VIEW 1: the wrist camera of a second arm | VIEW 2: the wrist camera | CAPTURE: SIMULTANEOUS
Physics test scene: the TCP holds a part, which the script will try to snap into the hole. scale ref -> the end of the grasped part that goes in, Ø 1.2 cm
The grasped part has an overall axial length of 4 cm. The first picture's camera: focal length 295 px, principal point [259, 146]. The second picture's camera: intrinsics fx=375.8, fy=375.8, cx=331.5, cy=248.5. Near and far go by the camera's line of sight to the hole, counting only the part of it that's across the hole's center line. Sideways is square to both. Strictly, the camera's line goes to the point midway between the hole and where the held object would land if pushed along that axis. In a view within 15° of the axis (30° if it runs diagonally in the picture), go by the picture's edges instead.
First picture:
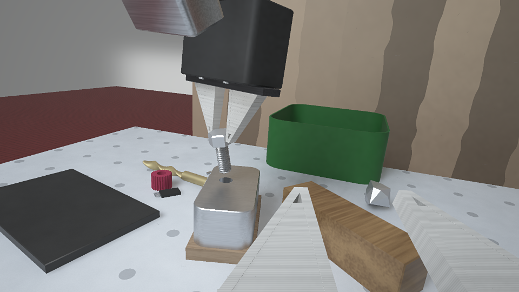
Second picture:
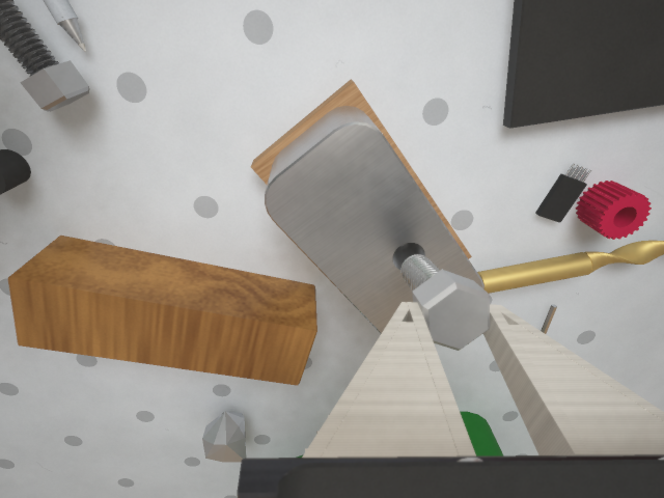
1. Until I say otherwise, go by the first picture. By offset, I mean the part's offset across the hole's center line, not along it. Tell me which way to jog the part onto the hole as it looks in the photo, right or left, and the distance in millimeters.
Right, 1 millimeter
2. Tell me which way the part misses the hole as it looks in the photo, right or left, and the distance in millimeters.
Left, 1 millimeter
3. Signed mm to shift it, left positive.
-1 mm
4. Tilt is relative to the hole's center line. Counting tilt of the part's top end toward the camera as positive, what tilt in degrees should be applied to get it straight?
-7°
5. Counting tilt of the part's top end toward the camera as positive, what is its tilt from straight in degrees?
7°
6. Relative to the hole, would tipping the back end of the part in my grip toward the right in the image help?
Yes
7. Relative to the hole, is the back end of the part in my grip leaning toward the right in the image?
No
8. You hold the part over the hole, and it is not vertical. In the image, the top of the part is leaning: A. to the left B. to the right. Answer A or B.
A
